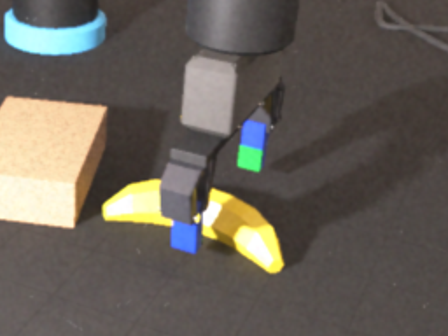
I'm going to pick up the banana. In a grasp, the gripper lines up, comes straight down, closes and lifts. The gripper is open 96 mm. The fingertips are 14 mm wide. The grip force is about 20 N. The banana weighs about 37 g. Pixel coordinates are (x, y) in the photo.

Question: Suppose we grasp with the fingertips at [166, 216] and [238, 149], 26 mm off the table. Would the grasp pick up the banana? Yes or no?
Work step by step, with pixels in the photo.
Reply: Way in: clear.
Between the pads: nothing. They close 3 mm short of it.
Answer: No
